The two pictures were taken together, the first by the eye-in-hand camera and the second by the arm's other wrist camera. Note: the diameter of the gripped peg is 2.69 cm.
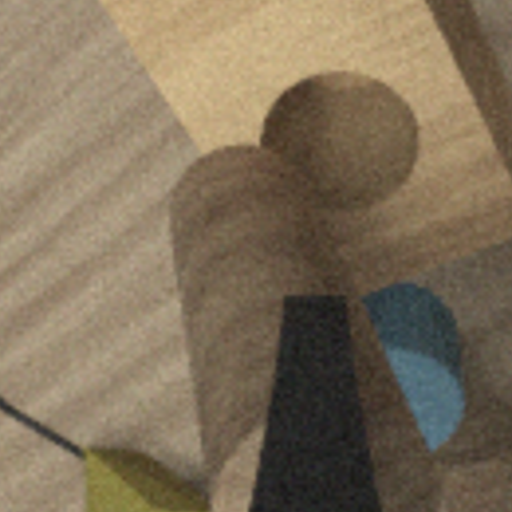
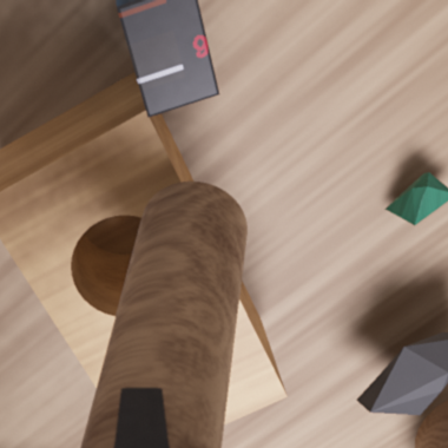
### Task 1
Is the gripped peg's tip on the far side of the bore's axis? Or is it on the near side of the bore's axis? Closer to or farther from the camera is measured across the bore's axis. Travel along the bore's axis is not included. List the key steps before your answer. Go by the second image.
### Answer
The second image: tip at (194, 226), bore at (124, 268)
The first image: tip at (241, 213), bore at (340, 144)
Let g be the gap along the axis, d the offset away from the second image's camera, and s the offset to the right in the second image
s ≈ 19.3 mm
In the second image it looks -9.8 mm out along the axis: 0.38 g + 0.92 d - 0.1 s = -9.8
In the first image it looks 12.9 mm out along the axis: 0.52 g - 0.85 d + 0.12 s = 12.9
Solving: g = 3.8 mm, d = -10.1 mm
So: Near side
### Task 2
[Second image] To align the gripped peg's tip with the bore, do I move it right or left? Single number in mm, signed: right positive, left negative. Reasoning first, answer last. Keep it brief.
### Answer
Tip at (194, 226), bore at (124, 268)
Gap along the axis ≈ 3.8 mm
Pushed straight in, it lands at (193, 220)
Its miss has a component of 74.2 px right
Scale that way ≈ 3.84 px/mm
Offset = 74.2 / 3.84 = 19.3 mm
So: -19.3
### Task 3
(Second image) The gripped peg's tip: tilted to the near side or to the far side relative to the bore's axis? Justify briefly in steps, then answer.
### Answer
If it were straight, the gripped peg would be seen about 20° from end-on
It's seen about 34° from end-on
Its rear end leans 34 - 20 = 14° to the far side, so its tip points to the near side
So: Near side
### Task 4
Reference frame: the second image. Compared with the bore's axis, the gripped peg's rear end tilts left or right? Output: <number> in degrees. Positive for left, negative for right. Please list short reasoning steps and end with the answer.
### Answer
Tip at (194, 226)
50 mm back along its center line: (169, 359)
If it were straight, that would be at (214, 311)
The difference has a component of 50.5 px left
At about 4.79 px/mm, that's 50.5 / 4.79 = 10.5 mm
Its rear end leans asin(10.5 / 50) = 12° that way, so its tip points right
So: 12
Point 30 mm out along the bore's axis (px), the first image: (337, 242)
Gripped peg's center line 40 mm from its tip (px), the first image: (267, 301)
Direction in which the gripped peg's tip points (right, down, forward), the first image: [-0.15, -0.47, 0.87]
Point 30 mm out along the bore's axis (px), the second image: (126, 317)
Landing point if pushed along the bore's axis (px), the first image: (243, 201)
